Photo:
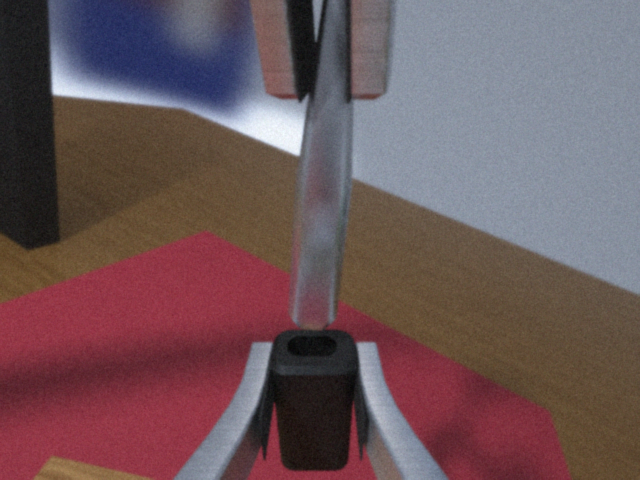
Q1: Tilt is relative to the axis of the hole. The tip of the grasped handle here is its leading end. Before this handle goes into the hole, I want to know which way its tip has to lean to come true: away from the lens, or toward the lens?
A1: Away from the lens
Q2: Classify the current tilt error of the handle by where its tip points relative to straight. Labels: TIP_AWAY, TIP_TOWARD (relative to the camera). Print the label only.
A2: TIP_TOWARD
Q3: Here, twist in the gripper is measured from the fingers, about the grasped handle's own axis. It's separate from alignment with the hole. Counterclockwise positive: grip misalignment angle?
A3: +11°
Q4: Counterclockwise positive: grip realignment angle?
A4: -11°
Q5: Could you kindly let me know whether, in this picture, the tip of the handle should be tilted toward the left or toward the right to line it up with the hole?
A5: The tip should be tilted toward the right.
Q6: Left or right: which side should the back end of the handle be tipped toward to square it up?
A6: Left
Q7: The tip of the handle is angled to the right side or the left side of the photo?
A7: It is angled to the left side.
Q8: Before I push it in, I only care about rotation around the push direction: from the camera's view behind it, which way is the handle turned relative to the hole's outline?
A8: Clockwise
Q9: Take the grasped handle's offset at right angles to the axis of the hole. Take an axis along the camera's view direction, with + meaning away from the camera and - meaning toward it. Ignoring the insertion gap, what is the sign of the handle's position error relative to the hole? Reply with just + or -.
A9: -
